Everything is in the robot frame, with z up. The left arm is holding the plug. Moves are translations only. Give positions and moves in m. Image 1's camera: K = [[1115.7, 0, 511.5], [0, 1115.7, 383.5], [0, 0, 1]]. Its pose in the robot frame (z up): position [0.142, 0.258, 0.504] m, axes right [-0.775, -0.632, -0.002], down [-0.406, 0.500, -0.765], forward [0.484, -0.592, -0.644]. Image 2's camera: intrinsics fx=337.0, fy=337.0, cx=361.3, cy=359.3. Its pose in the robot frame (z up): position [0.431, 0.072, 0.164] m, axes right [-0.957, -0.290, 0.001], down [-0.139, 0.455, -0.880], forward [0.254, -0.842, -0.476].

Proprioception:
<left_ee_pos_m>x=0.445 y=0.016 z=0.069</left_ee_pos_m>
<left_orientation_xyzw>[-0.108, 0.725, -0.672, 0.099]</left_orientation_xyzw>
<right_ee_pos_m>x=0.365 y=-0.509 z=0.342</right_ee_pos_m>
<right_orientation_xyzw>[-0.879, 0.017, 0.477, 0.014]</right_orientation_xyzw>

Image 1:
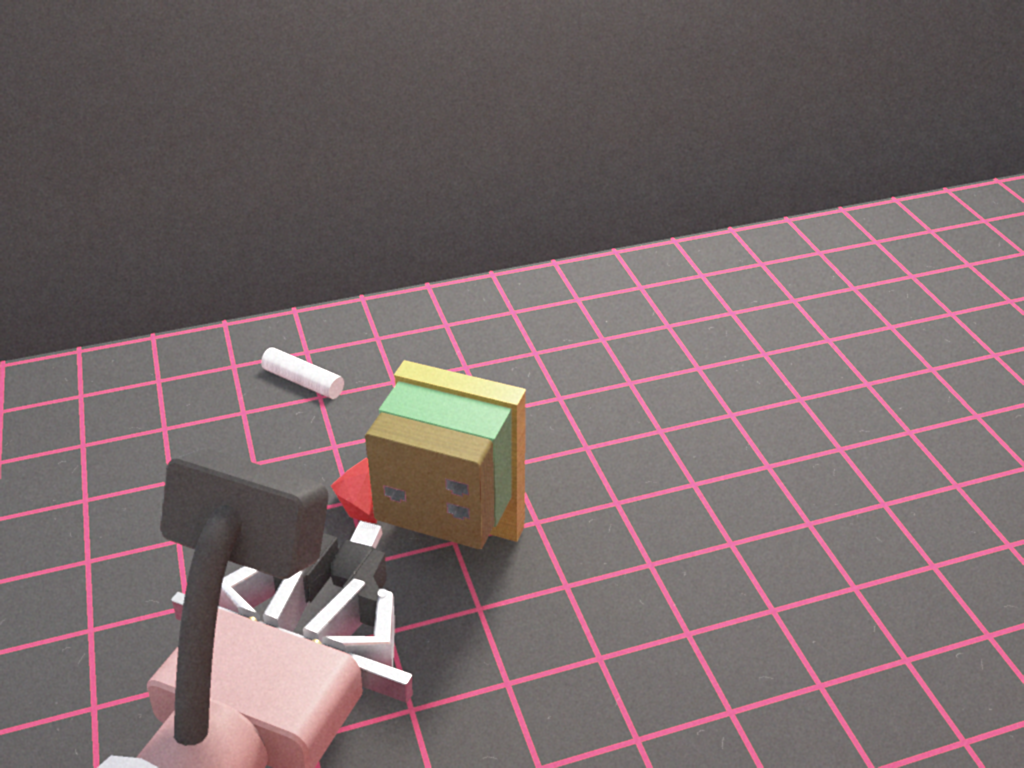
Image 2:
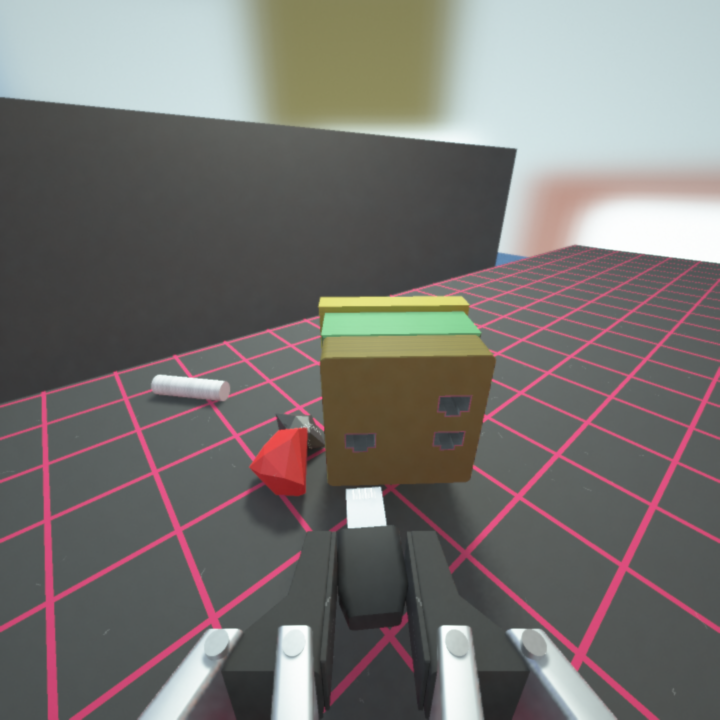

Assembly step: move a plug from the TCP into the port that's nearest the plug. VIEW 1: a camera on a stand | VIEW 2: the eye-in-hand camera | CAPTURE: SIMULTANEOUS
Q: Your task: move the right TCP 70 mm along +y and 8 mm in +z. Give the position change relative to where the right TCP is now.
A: x=0.000 y=0.070 z=0.008
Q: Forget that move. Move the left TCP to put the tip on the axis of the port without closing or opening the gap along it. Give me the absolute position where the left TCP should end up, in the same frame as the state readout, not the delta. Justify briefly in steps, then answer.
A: Now at x=0.445 y=0.016 z=0.069
Move by x=0.000 y=0.000 z=-0.002
x: 0.445 + 0.000 = 0.445
y: 0.016 + 0.000 = 0.016
z: 0.069 - 0.002 = 0.067
Final answer: x=0.445 y=0.016 z=0.067
